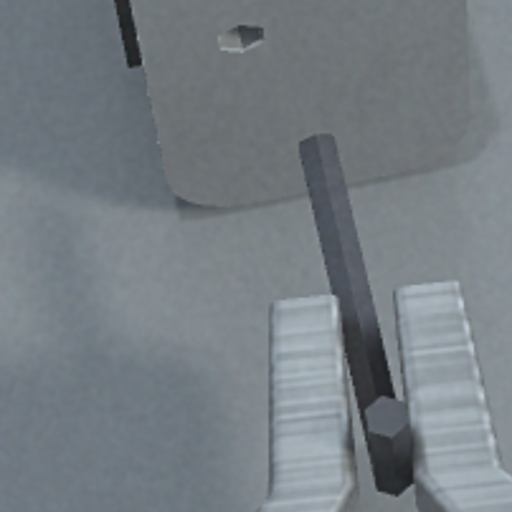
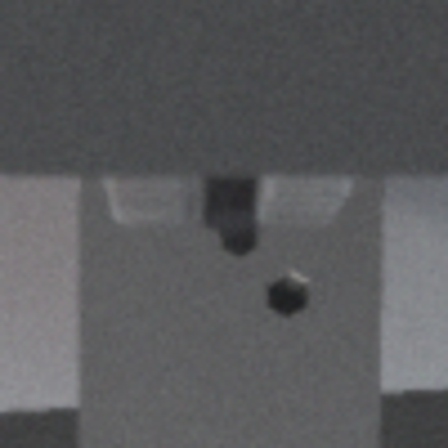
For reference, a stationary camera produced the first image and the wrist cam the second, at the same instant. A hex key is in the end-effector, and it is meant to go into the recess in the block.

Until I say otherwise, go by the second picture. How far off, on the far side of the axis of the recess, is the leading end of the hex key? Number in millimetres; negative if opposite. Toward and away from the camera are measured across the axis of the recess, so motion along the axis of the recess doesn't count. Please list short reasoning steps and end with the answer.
The second picture: leading end at x=240, y=237, recess at x=288, y=294
The first picture: leading end at x=316, y=143, recess at x=241, y=38
Let g be the gap along the axis, d the offset away from the second picture's camera, and s the offset to the right in the second picture
s ≈ -5.7 mm
In the second picture it looks 5.8 mm out along the axis: 0.29 g + 0.96 d + 0.06 s = 5.8
In the first picture it looks 13.4 mm out along the axis: 0.85 g + 0.53 d - 0.02 s = 13.4
Solving: g = 14.3 mm, d = 2.1 mm
Answer: 2.1

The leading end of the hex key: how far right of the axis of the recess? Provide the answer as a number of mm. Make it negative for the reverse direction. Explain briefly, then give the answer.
Leading end at x=240, y=237, recess at x=288, y=294
Gap along the axis ≈ 14.2 mm
Pushed straight in, it lands at x=242, y=278
Its miss has a component of 46.1 px left
Scale that way ≈ 8.07 px/mm
Offset = 46.1 / 8.07 = 5.7 mm
Answer: -5.7

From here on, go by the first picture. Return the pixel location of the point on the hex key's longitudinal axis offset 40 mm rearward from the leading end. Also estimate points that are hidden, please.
x=391, y=465

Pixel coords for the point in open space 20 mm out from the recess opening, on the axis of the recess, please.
x=275, y=187

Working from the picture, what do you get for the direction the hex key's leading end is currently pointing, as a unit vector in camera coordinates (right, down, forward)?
[-0.22, -0.84, 0.50]

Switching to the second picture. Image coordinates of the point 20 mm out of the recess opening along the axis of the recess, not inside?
x=292, y=237

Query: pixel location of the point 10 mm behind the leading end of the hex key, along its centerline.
x=238, y=200

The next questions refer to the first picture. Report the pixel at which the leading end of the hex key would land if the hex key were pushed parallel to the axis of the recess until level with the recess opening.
x=291, y=38

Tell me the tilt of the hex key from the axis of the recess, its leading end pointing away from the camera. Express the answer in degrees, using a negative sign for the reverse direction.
-2

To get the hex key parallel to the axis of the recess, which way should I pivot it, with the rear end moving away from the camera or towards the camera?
towards
